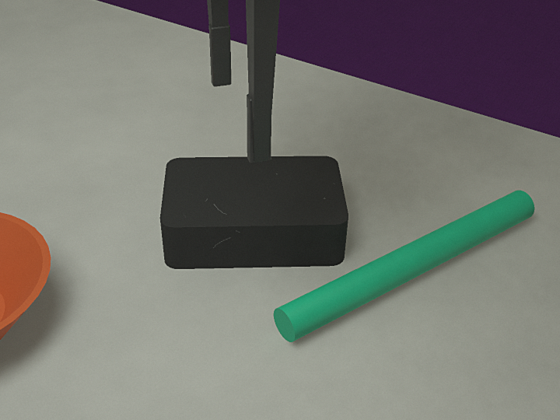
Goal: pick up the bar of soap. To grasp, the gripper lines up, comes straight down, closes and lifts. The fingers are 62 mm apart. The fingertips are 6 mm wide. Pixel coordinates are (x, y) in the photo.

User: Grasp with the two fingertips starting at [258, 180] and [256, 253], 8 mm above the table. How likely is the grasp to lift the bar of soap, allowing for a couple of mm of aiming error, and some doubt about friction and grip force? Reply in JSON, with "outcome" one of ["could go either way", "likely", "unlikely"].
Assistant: {"outcome": "could go either way"}
